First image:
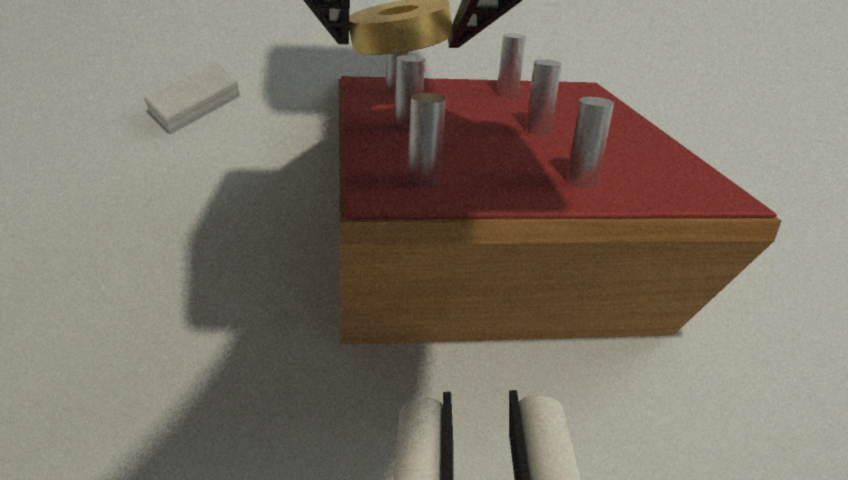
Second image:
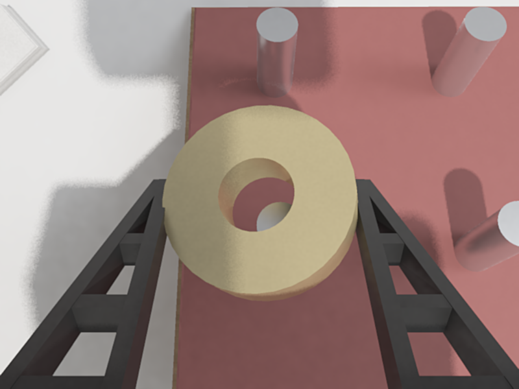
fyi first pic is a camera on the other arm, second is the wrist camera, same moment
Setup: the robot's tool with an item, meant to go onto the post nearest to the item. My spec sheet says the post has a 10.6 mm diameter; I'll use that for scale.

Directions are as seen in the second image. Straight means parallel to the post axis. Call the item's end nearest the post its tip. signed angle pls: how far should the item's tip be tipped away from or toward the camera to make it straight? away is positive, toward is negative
-1.7°
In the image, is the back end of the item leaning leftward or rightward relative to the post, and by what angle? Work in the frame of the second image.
Leftward, 11.5°
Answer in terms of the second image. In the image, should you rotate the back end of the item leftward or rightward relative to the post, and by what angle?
Rightward, 11.5°
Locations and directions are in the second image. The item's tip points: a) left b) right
b
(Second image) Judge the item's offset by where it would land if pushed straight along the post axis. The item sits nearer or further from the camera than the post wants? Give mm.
Further, 1.1 mm.
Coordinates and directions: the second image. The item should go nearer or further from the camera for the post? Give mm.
Nearer, 1.1 mm.
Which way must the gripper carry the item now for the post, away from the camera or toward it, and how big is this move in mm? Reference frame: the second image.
Toward the camera, 1.1 mm.
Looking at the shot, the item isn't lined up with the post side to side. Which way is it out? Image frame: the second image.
Left
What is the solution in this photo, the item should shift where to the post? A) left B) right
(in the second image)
B
